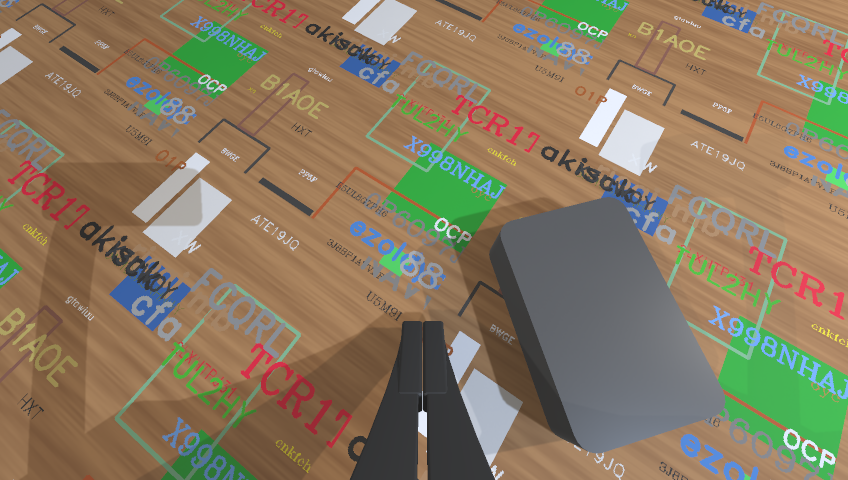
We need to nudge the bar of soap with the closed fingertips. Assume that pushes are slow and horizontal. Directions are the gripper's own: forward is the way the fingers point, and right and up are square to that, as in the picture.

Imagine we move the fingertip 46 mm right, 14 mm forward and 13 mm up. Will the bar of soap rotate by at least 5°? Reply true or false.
true

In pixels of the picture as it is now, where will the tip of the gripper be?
(531, 282)

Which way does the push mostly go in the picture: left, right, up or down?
right

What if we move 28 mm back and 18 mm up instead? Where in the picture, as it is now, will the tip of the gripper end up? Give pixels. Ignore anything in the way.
(422, 344)

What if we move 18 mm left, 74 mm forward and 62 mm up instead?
(387, 137)

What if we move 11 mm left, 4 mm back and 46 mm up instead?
(389, 229)
